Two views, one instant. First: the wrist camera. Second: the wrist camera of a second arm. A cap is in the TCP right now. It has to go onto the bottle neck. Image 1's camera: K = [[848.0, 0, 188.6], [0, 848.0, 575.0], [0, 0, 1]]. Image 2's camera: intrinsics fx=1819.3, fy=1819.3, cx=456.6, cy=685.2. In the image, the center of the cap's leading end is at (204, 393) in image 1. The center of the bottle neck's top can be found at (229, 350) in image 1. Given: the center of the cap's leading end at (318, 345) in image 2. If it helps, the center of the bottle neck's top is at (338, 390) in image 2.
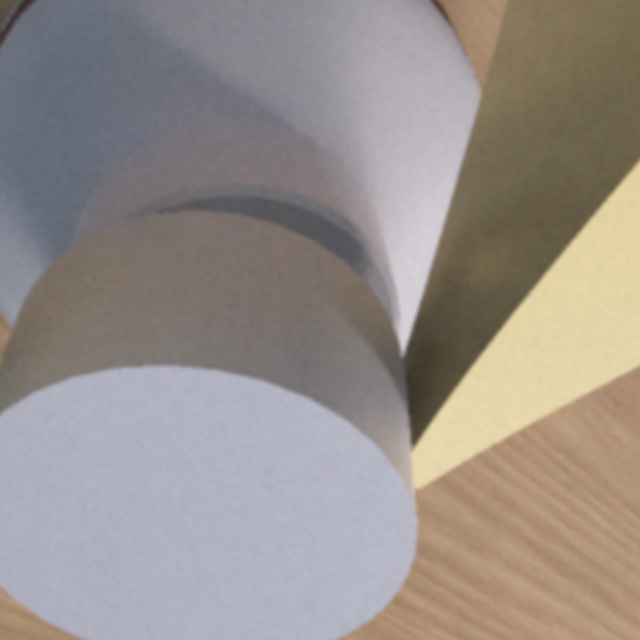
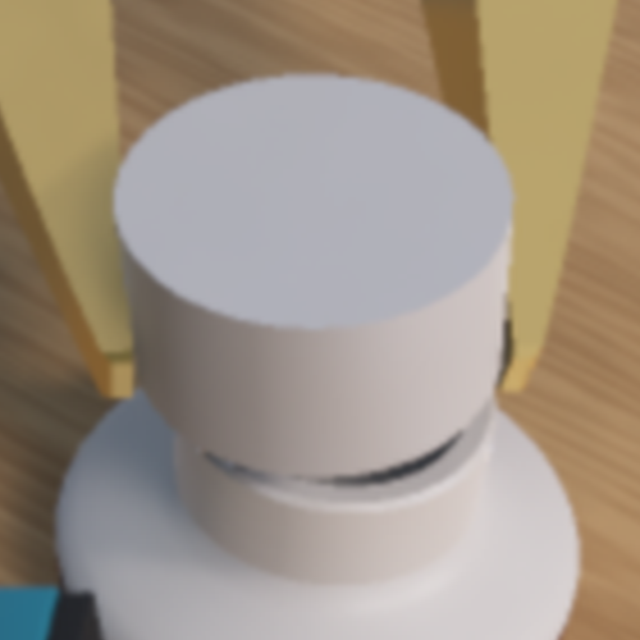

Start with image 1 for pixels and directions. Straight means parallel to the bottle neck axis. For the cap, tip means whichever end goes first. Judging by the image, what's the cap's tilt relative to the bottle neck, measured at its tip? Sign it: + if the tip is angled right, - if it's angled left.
6°
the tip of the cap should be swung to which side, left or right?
left
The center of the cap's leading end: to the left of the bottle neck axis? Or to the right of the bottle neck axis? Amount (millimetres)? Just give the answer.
left, 3.9 mm
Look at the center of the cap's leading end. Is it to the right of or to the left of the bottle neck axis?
left
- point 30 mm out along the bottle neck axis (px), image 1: (236, 498)
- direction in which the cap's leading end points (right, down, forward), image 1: [0.10, -0.80, 0.60]
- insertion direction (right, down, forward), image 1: [0.00, -0.80, 0.60]
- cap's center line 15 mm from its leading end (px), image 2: (317, 268)
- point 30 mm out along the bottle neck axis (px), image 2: (356, 238)
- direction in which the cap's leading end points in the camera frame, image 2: [-0.04, 0.60, 0.80]
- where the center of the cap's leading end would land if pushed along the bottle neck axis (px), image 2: (314, 391)
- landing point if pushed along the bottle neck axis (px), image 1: (203, 350)
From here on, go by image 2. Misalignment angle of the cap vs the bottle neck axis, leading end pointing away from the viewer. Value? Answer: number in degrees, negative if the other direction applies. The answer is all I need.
+1
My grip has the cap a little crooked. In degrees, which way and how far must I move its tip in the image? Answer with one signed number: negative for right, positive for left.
5°
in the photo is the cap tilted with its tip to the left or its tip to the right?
right
